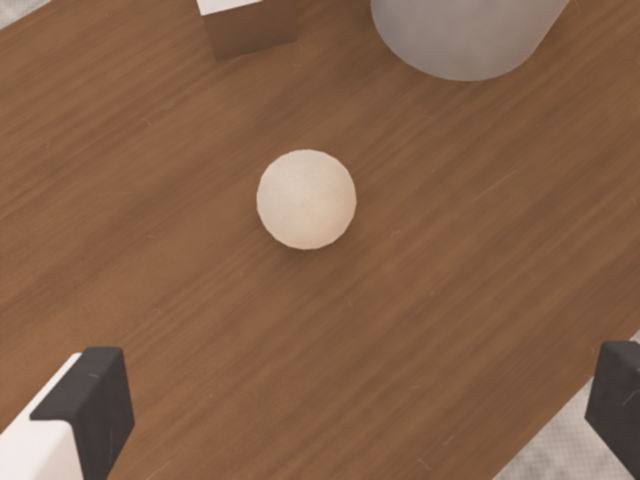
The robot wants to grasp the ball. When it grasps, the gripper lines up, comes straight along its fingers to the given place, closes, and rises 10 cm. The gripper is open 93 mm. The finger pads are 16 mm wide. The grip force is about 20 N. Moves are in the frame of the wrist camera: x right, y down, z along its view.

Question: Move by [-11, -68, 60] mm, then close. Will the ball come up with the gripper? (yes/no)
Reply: no

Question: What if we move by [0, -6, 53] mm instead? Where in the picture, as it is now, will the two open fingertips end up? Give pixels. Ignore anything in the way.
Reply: [201, 314] and [490, 311]

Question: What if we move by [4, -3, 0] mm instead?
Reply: [147, 372] and [608, 366]
